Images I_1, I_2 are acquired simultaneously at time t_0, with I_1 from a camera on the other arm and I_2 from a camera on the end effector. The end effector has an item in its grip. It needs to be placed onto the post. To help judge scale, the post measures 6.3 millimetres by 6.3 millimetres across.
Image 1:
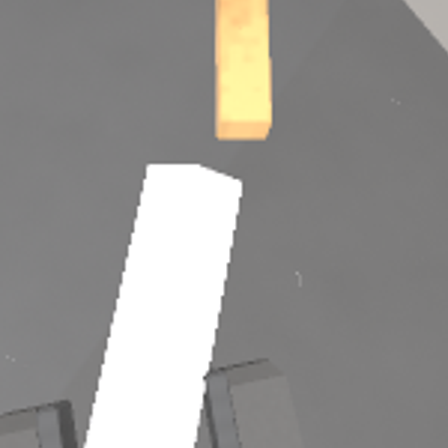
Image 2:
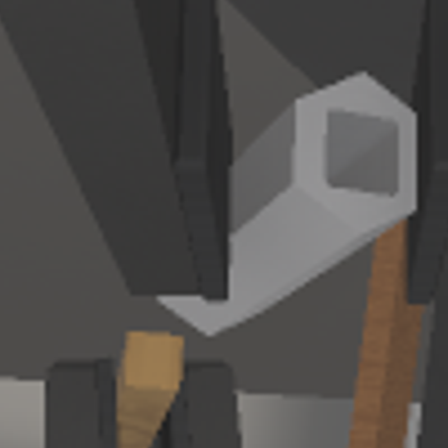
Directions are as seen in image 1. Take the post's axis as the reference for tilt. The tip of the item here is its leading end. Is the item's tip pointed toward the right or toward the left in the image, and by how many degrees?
Toward the right, 11°
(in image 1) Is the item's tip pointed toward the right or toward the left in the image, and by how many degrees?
Toward the right, 11°
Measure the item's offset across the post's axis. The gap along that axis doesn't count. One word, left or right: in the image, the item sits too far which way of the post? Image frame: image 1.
left
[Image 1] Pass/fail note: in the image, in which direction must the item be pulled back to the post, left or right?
Right
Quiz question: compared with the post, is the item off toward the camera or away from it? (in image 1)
Away from it
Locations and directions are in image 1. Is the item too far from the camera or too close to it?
Too far from the camera, by 9.0 mm.
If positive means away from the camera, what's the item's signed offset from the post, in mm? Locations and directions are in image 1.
+9.0 mm
